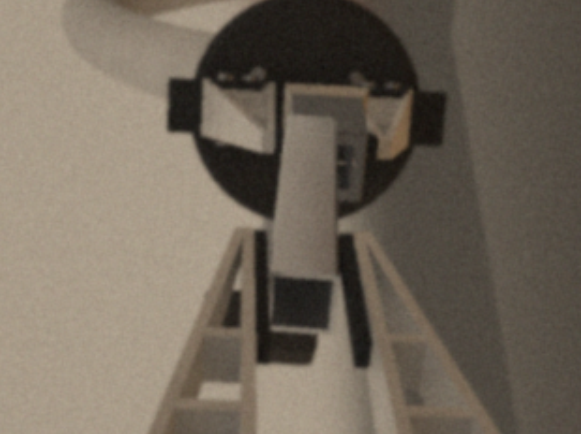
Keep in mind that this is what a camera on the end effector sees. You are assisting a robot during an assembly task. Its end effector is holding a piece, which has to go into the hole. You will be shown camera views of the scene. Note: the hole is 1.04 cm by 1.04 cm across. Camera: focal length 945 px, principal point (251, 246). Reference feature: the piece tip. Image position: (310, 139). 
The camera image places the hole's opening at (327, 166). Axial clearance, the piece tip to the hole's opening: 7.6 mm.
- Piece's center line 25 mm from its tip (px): (307, 192)
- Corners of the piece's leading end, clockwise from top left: (286, 114), (337, 117), (332, 164), (283, 160)
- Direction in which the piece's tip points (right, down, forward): [0.07, -0.48, 0.88]
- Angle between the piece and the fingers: 5°
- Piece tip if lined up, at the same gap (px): (328, 182)
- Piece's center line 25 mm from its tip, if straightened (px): (312, 196)
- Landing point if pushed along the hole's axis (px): (309, 124)

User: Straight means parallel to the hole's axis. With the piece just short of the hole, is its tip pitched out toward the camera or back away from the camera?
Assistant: Back away from the camera

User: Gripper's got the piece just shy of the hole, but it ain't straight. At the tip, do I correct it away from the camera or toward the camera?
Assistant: Toward

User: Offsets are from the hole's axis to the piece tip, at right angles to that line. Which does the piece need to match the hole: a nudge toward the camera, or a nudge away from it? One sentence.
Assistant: It needs a nudge away from the camera.

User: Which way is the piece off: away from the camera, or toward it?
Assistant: toward

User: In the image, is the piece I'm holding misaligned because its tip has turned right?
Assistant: Yes

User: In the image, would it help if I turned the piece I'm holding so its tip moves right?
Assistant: No

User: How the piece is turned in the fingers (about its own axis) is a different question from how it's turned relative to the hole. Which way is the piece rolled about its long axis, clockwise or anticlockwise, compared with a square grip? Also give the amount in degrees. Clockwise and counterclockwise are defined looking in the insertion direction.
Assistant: 0°

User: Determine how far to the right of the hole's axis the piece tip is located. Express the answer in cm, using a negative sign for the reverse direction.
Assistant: -0.31

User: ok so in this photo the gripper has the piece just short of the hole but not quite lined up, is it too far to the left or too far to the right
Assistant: too far to the left
